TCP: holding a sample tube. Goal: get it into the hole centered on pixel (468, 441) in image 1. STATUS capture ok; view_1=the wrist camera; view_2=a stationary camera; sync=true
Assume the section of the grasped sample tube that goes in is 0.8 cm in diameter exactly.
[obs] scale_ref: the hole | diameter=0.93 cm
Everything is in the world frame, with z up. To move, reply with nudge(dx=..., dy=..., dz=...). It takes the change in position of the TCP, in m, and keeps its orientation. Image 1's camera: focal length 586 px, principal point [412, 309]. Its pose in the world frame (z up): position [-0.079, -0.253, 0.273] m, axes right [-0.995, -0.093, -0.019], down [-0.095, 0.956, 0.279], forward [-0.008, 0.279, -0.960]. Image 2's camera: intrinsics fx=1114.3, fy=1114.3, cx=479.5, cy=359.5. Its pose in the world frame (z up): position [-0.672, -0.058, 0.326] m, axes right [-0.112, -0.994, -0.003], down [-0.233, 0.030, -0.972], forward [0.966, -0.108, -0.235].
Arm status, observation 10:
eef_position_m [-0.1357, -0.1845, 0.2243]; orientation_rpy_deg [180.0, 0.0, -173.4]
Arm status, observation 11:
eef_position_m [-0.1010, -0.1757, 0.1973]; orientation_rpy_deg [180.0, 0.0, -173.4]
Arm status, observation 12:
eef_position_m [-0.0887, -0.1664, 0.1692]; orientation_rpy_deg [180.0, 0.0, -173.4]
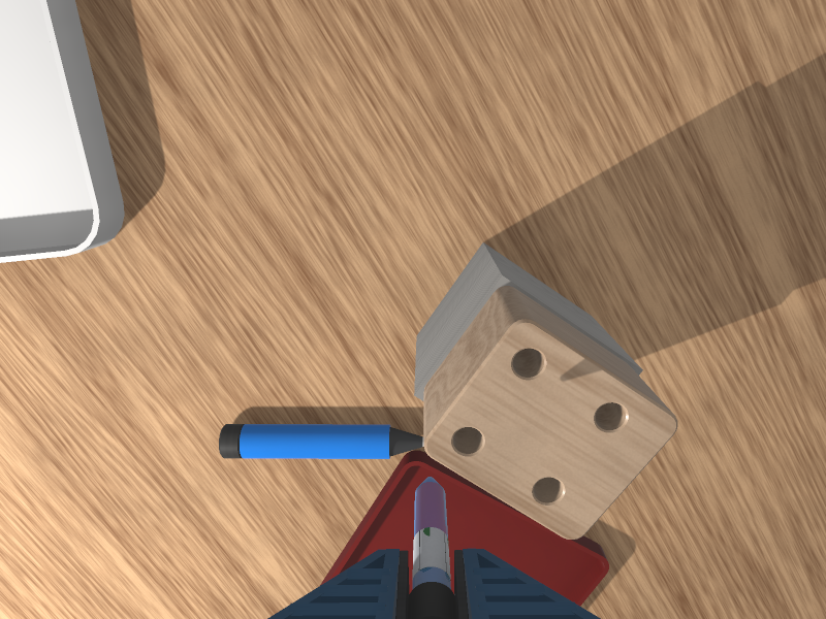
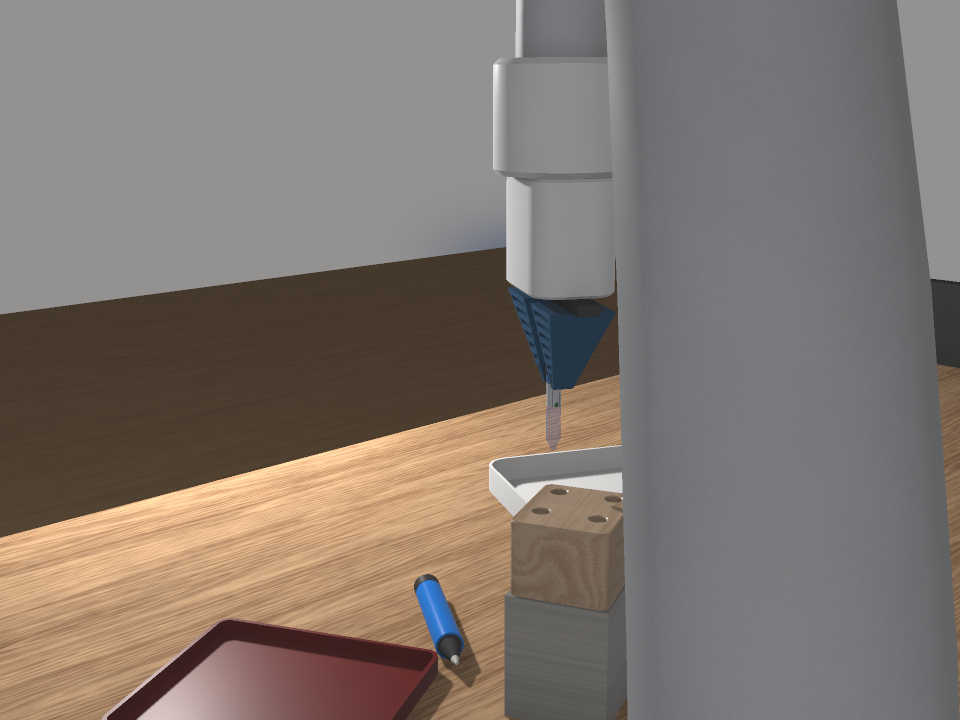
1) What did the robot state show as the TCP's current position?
[-0.0887, -0.1664, 0.1692]
